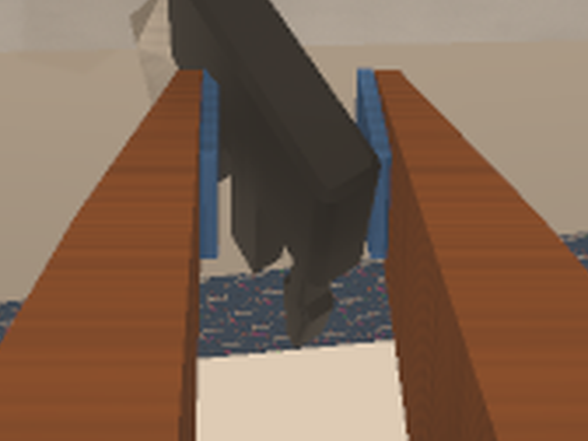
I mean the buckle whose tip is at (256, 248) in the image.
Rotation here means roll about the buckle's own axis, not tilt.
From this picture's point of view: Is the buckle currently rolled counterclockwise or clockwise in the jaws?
Counterclockwise

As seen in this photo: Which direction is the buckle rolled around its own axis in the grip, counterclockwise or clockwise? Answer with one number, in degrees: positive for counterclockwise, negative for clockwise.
30

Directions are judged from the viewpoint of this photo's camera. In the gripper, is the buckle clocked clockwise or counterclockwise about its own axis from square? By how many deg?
Counterclockwise, 30 degrees
